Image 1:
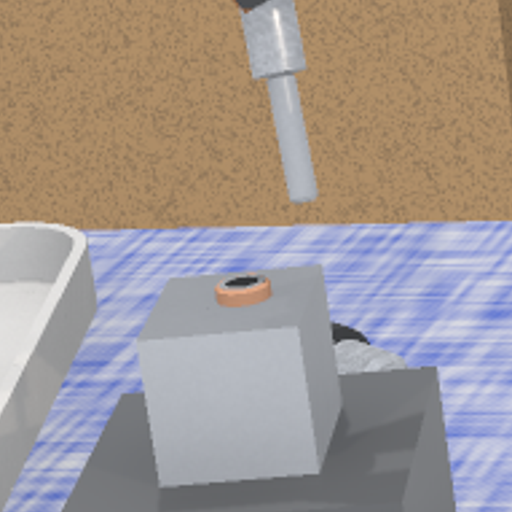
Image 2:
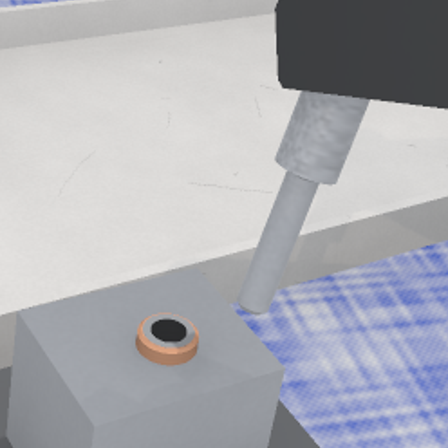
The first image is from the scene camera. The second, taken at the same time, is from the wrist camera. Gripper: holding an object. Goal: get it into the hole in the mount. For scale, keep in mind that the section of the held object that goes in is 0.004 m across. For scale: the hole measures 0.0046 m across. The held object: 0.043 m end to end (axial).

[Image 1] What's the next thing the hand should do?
Swing the object's upper end 2° right and 18° towards the camera, pivoting on its tip. Move the object 10.2 mm left and 2.5 mm towards the camera. Then guide it straight in.
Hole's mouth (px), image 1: [242, 282]
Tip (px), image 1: [304, 202]
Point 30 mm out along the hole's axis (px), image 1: [209, 72]
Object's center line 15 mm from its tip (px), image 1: [284, 95]
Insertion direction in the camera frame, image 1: [0.12, 0.94, 0.32]
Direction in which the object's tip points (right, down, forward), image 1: [0.19, 0.98, 0.02]
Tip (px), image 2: [250, 308]
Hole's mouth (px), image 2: [168, 330]
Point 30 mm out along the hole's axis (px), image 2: [203, 121]
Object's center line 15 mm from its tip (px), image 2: [296, 193]
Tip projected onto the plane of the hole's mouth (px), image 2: [238, 370]
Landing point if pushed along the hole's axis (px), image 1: [314, 266]

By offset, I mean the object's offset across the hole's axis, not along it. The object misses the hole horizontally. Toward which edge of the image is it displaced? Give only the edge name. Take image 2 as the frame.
right

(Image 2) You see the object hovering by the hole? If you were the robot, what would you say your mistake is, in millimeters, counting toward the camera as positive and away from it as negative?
+5.0 mm
